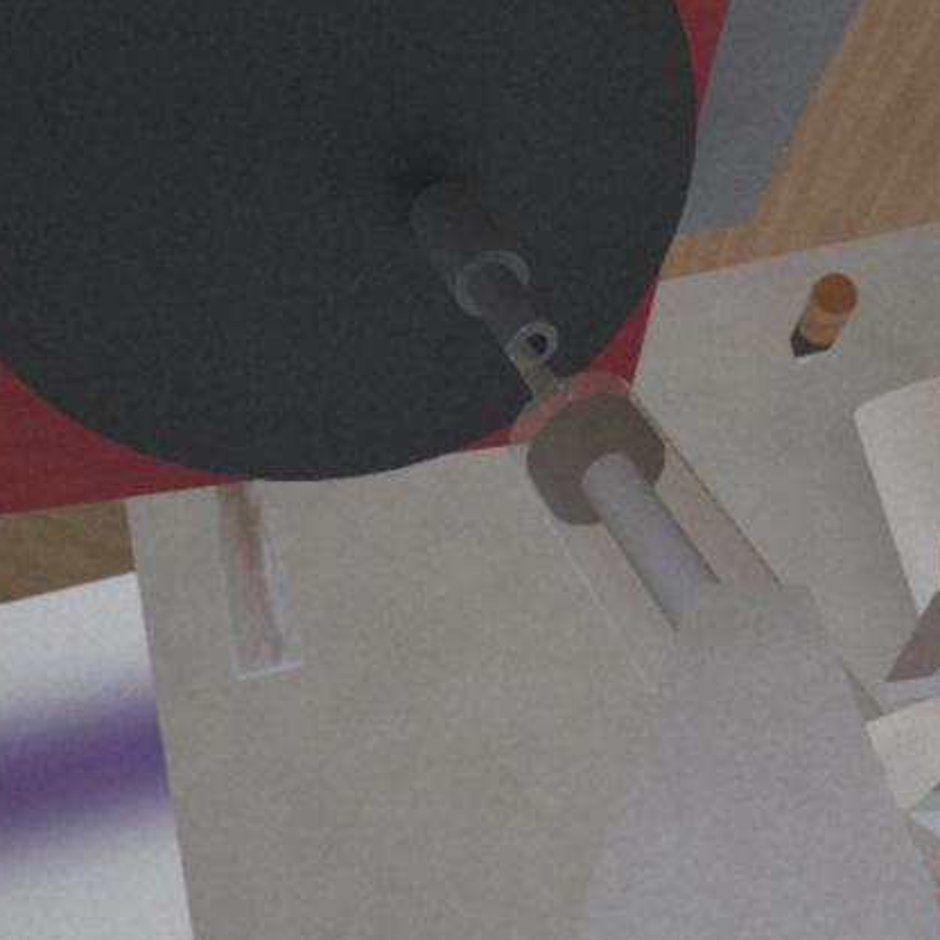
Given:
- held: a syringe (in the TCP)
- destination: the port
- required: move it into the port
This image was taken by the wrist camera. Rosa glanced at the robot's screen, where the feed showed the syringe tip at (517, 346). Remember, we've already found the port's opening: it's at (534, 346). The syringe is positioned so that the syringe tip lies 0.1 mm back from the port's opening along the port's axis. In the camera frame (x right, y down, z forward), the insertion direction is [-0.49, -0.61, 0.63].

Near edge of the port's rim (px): (527, 336)
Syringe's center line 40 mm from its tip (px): (655, 544)
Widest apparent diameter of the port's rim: 30 px
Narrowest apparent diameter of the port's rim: 23 px
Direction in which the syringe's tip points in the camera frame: [-0.50, -0.61, 0.62]
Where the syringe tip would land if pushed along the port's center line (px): (517, 345)
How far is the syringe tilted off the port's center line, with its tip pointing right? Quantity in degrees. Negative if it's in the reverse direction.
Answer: -1
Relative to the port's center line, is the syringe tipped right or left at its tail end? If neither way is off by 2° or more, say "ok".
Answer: ok
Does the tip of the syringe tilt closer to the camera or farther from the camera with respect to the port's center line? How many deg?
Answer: Closer, 1°
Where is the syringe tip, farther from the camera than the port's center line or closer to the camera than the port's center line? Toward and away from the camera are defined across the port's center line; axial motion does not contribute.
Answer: Closer
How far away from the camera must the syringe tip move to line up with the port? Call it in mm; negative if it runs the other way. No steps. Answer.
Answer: +1.8
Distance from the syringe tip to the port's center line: 2.6 mm
